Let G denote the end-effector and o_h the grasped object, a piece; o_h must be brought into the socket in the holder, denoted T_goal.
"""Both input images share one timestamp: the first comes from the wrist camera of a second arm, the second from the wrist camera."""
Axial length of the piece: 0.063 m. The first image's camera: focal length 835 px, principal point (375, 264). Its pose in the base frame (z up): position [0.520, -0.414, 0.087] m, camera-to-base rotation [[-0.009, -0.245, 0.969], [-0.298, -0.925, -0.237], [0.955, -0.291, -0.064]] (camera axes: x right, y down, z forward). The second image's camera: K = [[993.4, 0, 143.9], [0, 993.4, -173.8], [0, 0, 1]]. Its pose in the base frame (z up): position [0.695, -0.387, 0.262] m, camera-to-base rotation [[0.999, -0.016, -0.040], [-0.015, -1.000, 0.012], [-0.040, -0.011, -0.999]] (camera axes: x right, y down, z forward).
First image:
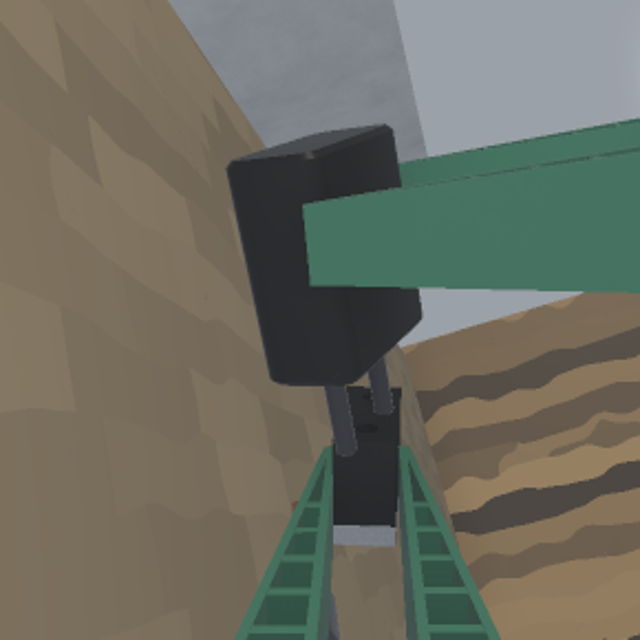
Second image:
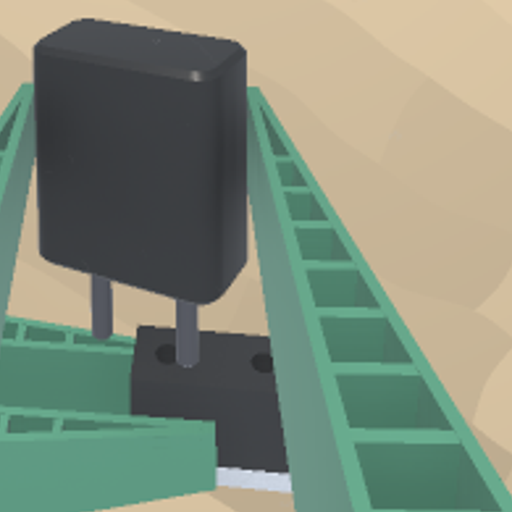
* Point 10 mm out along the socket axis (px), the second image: (217, 317)
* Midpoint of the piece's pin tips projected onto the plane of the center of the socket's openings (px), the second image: (143, 353)
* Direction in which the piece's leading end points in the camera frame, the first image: [0.16, 0.96, 0.24]
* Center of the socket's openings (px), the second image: (215, 358)
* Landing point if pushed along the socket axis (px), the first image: (366, 437)
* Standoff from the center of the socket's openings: 0.0014 m
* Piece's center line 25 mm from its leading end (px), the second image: (141, 229)
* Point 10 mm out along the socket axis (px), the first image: (369, 371)
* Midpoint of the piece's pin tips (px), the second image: (143, 348)
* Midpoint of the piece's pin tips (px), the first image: (366, 431)
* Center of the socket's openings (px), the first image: (369, 411)
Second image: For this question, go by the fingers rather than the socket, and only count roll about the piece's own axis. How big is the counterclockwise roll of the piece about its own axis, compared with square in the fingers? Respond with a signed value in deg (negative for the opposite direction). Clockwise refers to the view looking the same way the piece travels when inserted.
-27
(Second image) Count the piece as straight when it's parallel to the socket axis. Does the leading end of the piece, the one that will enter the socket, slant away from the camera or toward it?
toward
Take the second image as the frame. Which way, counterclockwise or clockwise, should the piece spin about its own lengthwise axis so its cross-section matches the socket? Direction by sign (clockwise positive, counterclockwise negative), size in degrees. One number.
-21
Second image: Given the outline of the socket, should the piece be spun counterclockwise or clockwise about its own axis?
Counterclockwise
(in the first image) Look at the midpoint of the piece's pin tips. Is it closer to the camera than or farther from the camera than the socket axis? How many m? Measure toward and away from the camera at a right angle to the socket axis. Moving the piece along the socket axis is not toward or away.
0.0143 m closer
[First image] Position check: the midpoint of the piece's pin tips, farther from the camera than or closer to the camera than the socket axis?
Closer
